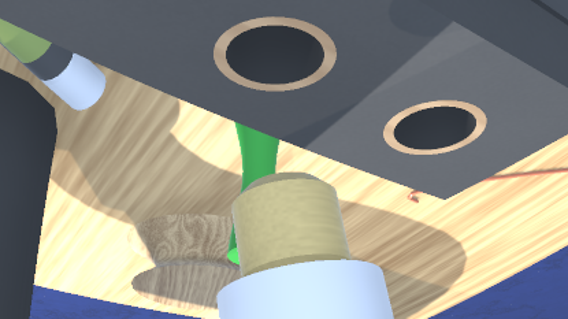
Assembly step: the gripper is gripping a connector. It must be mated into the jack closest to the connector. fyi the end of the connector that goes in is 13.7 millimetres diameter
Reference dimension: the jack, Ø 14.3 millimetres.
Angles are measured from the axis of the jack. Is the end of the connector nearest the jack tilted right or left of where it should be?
left

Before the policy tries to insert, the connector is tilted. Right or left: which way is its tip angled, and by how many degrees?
Left, 8 degrees

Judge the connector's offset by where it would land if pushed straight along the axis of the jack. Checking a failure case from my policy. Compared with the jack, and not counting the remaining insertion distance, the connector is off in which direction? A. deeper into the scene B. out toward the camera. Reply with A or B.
A

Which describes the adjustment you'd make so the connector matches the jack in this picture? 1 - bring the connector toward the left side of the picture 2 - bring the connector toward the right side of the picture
1

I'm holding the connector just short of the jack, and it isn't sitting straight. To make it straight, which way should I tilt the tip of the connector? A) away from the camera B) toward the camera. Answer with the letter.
A
